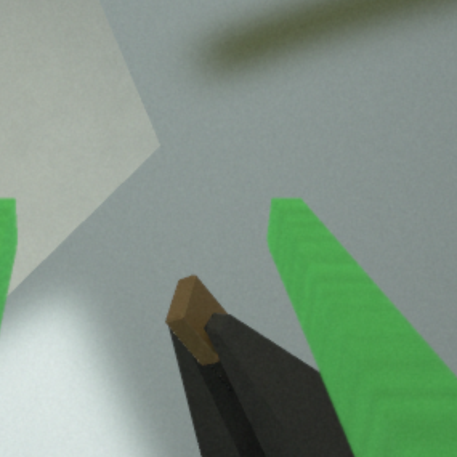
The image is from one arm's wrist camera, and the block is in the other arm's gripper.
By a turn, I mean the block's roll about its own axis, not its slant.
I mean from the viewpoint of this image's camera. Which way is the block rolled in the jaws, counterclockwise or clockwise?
counterclockwise
